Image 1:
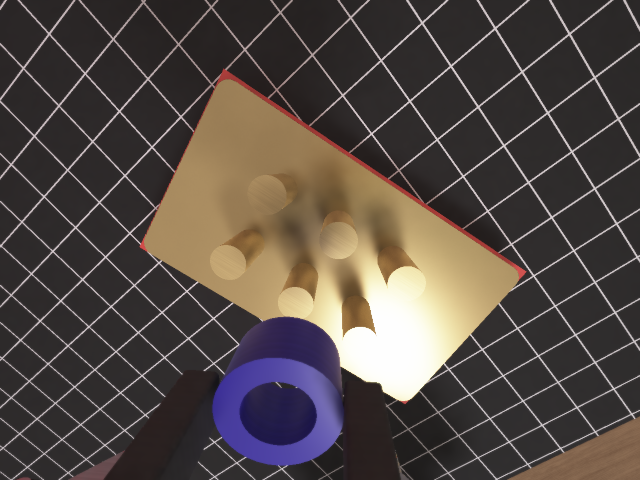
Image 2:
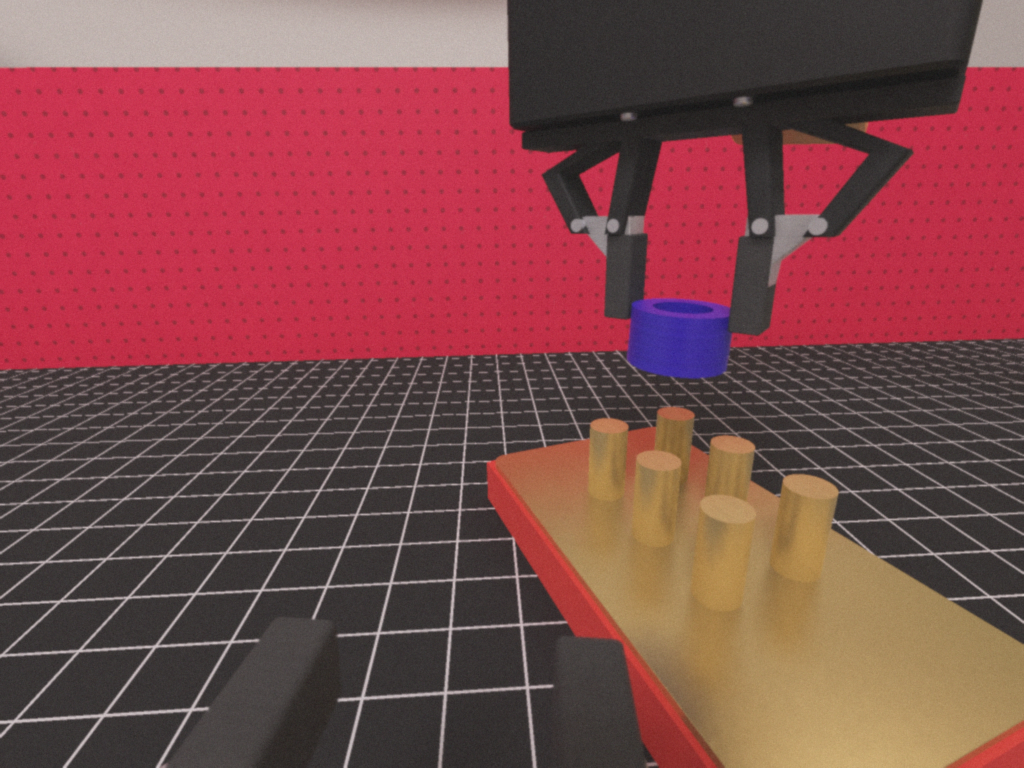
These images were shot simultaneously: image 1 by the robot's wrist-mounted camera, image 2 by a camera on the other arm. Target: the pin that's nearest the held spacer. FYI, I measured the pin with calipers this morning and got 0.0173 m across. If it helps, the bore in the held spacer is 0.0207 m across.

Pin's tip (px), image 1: (295, 303)
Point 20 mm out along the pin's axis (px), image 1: (288, 326)
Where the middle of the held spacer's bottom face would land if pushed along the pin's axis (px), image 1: (302, 305)
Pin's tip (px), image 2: (658, 460)
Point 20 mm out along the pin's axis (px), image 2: (662, 413)

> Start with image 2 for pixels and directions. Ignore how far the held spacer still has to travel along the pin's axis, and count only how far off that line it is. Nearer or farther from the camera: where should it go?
farther
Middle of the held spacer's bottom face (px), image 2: (675, 362)
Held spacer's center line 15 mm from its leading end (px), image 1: (281, 398)
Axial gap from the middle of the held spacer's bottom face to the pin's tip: 41.2 mm
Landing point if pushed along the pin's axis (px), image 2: (666, 463)
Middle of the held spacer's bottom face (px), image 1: (288, 363)

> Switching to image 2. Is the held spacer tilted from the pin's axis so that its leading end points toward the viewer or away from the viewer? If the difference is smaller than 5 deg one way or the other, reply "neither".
neither
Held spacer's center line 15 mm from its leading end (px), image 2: (680, 322)
